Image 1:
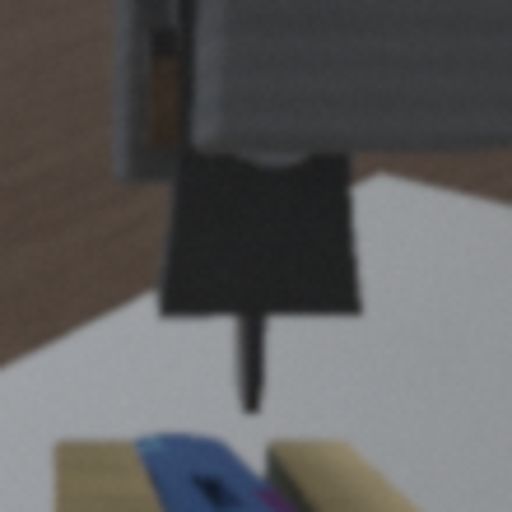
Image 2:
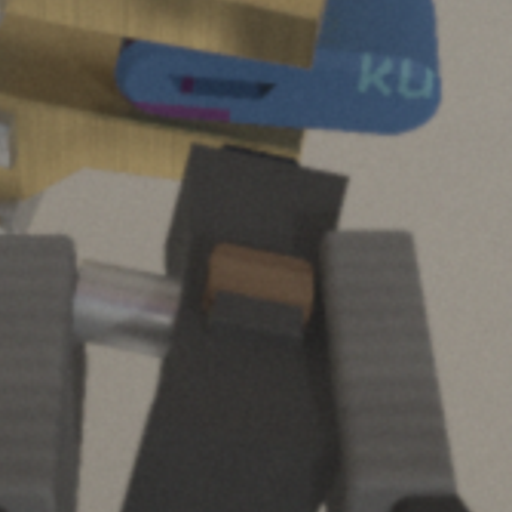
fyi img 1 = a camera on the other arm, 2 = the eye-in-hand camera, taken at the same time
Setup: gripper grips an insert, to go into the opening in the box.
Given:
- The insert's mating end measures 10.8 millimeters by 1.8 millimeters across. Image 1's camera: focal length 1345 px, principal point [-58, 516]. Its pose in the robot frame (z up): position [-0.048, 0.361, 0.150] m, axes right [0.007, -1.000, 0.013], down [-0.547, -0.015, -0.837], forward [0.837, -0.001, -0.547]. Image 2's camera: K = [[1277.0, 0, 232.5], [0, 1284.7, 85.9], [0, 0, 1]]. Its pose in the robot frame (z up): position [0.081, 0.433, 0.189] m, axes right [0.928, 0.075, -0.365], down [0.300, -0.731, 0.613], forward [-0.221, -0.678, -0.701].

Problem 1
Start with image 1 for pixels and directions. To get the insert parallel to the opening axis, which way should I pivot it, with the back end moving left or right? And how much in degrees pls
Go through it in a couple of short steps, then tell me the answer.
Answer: Tip at [248, 405]
20 mm back along its center line: [255, 166]
If it were straight, that would be at [262, 166]
The difference has a component of 7.1 px left
At about 12.48 px/mm, that's 7.1 / 12.48 = 0.6 mm
Its back end leans asin(0.6 / 20) = 2° that way, so its tip points right
Final answer: Right, 2°
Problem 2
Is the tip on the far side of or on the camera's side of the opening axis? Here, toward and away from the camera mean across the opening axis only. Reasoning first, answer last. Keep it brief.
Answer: Image 1: tip at [248, 405], opening at [216, 491]
Image 2: tip at [259, 155], opening at [221, 87]
Let g be the gap along the axis, d the offset away from image 1's camera, and s the offset to the right in image 1
s ≈ 2.2 mm
In image 1 it looks 7.6 mm out along the axis: 0.97 g + 0.25 d = 7.6
In image 2 it looks 5.0 mm across the axis (right is positive): 0.98 d - 0.19 s = 5.0
Solving: g = 6.4 mm, d = 5.5 mm
Final answer: Far side
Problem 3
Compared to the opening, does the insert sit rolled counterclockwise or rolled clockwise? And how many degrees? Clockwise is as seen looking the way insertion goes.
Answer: Clockwise, 9°
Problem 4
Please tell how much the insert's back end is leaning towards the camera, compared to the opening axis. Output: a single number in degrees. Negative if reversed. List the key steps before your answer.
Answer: If it were straight, the insert would be seen about 79° from end-on
It's seen about 78° from end-on
Its back end leans 79 - 78 = 1° towards the camera, so its tip points away from the camera
Final answer: 1
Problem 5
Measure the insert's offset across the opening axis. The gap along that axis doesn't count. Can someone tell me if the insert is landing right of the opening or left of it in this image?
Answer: It's landing right of it.
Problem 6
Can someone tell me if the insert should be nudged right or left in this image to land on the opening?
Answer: It should be nudged left.
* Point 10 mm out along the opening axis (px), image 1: [223, 373]
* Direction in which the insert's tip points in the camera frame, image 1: [0.04, 0.96, 0.29]
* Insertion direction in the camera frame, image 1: [0.00, 0.96, 0.27]
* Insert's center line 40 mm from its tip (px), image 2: [227, 478]
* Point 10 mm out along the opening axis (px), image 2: [213, 151]
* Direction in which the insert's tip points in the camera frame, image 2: [0.08, -0.64, 0.77]
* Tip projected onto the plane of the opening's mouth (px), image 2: [262, 114]
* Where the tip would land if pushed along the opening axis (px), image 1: [243, 477]
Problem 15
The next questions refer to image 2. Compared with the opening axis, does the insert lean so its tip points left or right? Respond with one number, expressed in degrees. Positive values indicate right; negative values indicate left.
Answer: 1
